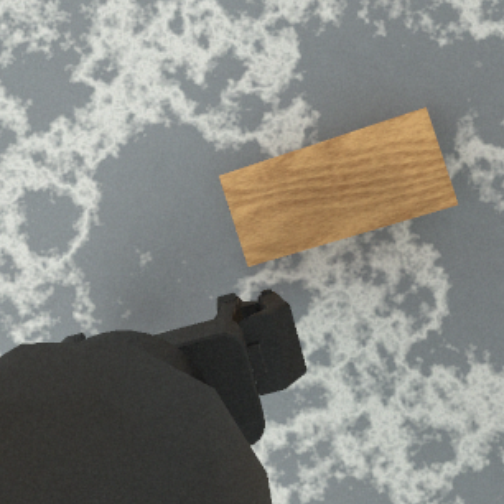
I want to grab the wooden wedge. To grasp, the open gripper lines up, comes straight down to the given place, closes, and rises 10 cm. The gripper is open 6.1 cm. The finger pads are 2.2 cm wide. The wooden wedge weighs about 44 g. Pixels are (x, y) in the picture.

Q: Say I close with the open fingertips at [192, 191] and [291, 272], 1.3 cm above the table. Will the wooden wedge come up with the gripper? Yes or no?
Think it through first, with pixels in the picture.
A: Way in: clear.
Between the pads: nothing. They close 0.4 cm short of it.
Answer: No
